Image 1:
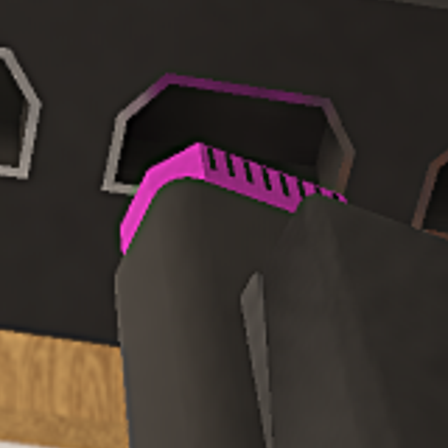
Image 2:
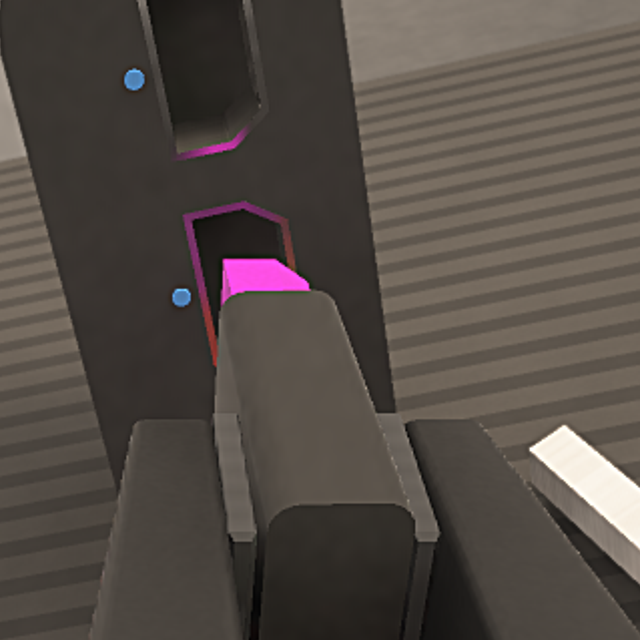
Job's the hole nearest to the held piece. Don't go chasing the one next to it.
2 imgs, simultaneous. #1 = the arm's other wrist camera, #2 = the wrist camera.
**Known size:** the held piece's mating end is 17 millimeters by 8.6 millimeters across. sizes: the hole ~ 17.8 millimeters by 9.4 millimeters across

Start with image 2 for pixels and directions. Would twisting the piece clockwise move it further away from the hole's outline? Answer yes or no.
Yes
